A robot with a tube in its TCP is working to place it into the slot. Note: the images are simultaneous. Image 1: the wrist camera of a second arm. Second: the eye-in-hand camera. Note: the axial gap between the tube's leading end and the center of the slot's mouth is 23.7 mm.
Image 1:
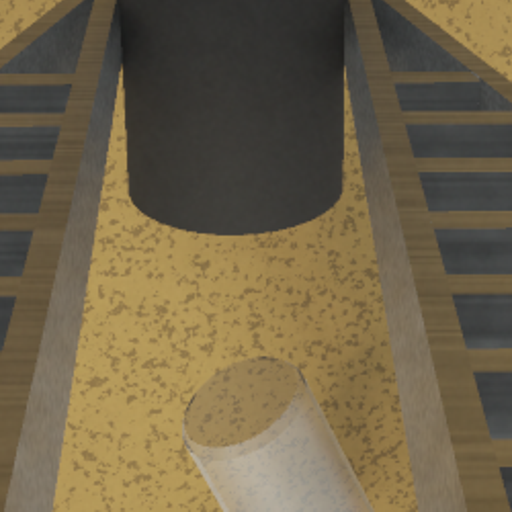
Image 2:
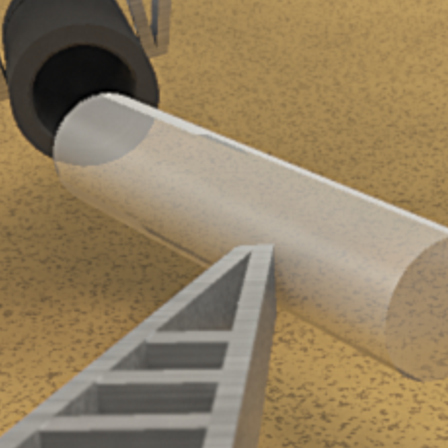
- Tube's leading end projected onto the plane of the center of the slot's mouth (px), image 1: [234, 184]
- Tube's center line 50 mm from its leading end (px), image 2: [359, 269]
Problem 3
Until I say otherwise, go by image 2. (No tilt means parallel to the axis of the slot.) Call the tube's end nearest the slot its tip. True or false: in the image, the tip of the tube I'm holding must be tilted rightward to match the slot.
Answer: True
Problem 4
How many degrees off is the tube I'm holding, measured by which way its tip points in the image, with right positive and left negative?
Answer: -23°
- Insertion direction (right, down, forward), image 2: [-0.30, -0.36, 0.88]
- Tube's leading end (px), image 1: [239, 400]
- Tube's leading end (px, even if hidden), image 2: [101, 147]
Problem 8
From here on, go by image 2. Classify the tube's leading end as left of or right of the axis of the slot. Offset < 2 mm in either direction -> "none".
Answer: none
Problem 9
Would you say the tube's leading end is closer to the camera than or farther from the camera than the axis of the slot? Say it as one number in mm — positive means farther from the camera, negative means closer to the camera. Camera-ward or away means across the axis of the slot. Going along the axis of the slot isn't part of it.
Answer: 0
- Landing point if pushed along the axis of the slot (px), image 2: [85, 96]
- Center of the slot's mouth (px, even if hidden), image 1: [235, 184]
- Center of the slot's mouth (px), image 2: [85, 96]
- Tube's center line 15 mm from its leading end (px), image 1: [297, 506]
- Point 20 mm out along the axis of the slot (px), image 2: [99, 138]
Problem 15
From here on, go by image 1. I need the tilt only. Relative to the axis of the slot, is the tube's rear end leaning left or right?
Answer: Right
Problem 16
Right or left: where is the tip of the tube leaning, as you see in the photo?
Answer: left
